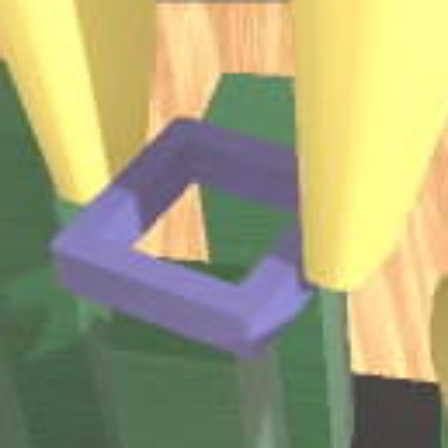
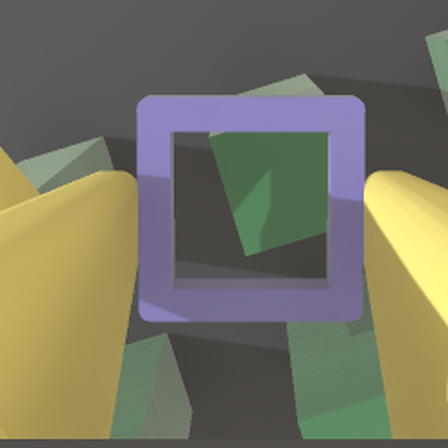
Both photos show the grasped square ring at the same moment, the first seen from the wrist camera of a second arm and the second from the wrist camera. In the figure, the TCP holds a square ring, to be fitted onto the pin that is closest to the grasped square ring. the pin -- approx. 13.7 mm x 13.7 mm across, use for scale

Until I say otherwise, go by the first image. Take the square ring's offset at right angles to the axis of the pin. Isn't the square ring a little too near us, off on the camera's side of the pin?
Yes
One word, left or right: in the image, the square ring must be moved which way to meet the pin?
left
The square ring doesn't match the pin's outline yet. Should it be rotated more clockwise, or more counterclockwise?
It should be rotated more counterclockwise.
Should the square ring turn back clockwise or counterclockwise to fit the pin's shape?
counterclockwise
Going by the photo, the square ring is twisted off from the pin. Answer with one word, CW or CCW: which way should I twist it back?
CCW
